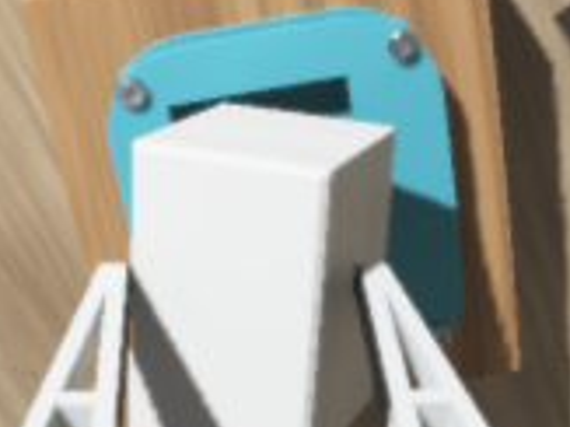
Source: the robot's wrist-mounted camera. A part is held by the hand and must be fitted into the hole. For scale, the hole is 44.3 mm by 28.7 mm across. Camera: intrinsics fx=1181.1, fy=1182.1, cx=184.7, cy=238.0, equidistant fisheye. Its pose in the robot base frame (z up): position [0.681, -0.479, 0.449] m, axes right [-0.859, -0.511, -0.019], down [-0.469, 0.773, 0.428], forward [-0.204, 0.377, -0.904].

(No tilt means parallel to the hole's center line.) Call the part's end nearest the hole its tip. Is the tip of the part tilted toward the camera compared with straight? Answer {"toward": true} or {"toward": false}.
{"toward": false}
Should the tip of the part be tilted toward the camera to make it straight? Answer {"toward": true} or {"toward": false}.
{"toward": true}
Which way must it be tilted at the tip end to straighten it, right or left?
left
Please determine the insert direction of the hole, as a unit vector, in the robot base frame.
[0.00, 0.00, -1.00]
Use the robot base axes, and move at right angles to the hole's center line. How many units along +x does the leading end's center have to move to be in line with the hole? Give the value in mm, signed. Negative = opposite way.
3
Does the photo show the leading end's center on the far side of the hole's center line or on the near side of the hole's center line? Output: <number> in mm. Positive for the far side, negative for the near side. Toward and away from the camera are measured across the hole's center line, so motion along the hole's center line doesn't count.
1
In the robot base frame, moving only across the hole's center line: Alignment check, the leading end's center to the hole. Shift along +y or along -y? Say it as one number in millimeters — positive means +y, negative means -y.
1
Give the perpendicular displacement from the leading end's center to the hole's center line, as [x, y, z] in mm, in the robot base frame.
[2.6, 1.0, 0.0]
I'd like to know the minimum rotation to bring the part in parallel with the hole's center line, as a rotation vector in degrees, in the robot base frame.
[7, -26, 0]
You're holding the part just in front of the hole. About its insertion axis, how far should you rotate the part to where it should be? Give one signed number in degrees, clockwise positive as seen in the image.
-11°
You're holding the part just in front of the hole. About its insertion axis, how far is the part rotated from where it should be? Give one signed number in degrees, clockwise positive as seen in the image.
+11°
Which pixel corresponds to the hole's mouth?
[279, 217]
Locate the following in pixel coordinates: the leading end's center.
[301, 250]
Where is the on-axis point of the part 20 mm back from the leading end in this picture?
[250, 290]
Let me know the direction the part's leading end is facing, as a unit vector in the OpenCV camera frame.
[0.45, -0.27, 0.85]
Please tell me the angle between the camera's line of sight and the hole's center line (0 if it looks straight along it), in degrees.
25
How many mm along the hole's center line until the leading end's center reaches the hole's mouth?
11 mm
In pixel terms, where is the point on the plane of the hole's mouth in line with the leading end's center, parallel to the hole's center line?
[296, 220]
